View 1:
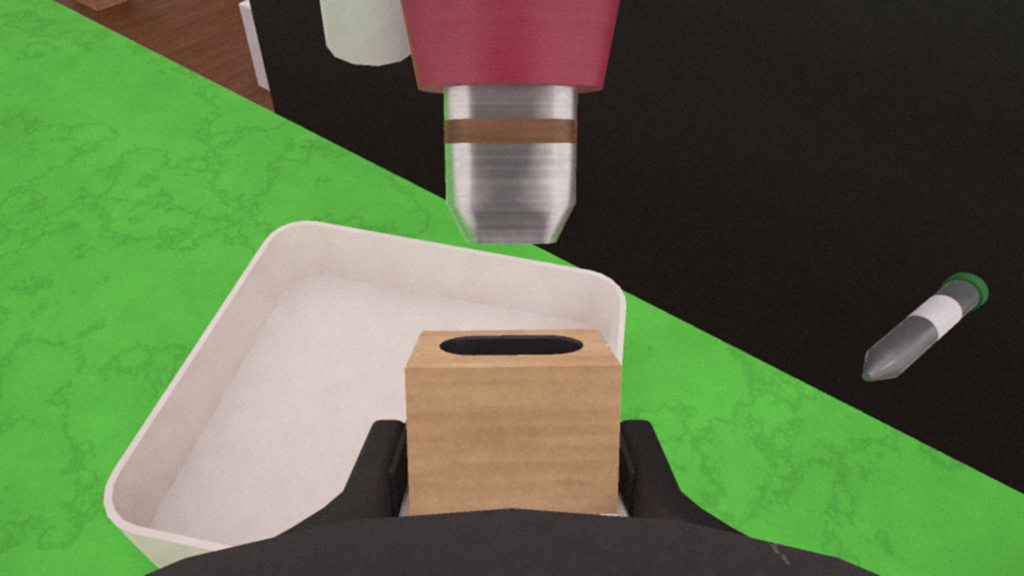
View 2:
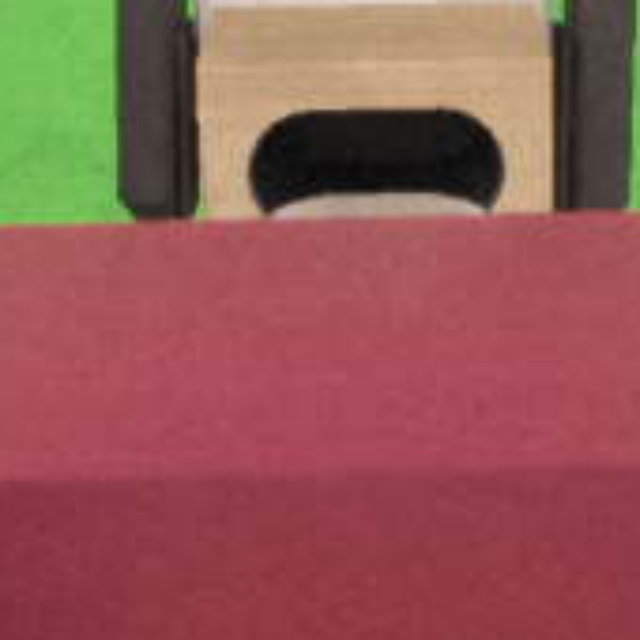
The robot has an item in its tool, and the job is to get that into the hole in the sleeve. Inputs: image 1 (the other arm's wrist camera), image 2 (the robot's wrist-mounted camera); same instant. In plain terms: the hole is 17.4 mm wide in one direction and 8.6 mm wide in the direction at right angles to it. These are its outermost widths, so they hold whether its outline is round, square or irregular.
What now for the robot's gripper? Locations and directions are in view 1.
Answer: It's lined up and straight, so push it straight in.
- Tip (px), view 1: (511, 241)
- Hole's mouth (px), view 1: (511, 344)
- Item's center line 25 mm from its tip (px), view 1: (510, 24)
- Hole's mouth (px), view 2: (376, 172)
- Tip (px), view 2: (377, 229)
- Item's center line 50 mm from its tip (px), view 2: (385, 571)
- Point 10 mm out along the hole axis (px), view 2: (377, 215)
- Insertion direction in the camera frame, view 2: [-0.03, -0.28, 0.96]
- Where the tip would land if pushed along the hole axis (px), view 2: (376, 172)
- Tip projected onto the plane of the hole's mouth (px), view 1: (511, 344)
